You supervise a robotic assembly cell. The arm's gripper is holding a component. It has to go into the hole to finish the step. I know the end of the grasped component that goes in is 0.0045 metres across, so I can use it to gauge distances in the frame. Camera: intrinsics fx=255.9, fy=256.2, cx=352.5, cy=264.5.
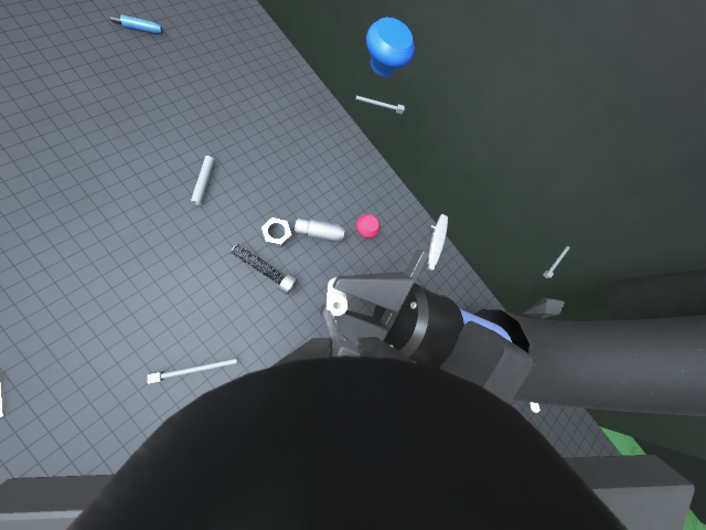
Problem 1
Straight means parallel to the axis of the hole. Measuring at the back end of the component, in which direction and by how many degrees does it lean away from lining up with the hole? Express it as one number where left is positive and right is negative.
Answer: -6°
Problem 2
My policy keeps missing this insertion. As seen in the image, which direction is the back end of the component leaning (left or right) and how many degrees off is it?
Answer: Right, 6 degrees
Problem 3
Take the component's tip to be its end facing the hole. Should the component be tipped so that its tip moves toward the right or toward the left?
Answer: Its tip should move toward the right.
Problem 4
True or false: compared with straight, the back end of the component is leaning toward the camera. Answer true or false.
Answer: true
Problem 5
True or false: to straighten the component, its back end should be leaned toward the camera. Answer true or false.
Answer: false
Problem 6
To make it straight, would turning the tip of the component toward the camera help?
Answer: Yes
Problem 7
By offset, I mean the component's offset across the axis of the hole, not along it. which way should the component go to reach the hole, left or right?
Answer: right
